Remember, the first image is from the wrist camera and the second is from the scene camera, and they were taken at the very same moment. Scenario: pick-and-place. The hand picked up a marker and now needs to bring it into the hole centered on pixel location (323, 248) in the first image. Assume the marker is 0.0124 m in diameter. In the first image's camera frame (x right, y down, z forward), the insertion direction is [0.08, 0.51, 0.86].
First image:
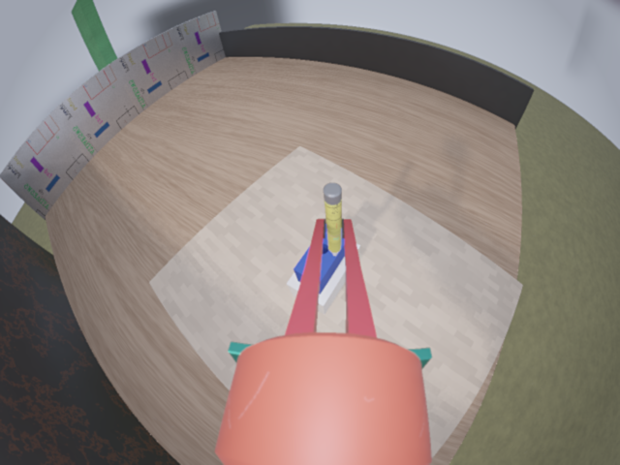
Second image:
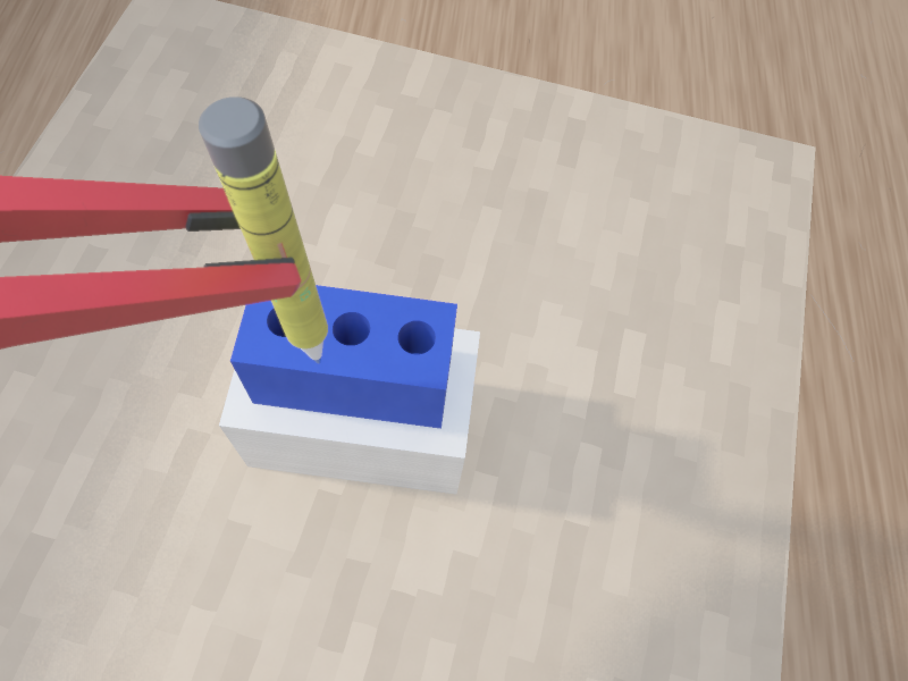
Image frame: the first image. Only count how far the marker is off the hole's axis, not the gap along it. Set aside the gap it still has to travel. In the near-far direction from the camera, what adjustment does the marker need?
Move it farther from the camera.

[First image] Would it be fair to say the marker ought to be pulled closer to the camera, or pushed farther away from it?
pushed

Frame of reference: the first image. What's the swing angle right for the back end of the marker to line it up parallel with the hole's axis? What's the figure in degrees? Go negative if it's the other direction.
+1

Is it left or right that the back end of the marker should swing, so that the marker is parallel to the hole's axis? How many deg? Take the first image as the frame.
1° right

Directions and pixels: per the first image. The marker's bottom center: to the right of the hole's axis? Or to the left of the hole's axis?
Right

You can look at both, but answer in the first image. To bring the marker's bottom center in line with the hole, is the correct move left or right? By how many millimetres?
12.7 mm left

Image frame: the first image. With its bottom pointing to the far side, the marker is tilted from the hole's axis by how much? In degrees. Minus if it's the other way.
+2

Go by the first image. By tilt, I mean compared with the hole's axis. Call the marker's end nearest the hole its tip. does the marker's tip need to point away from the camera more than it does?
no
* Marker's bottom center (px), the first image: (335, 256)
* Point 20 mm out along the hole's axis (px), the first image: (322, 240)
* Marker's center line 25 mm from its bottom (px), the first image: (334, 246)
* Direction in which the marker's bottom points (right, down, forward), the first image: [0.10, 0.48, 0.87]
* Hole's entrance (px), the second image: (351, 328)
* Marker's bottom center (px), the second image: (318, 362)
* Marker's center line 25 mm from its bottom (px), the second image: (306, 327)
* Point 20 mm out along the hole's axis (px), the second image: (347, 301)
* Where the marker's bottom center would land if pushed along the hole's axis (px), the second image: (322, 376)
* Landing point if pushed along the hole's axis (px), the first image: (334, 261)
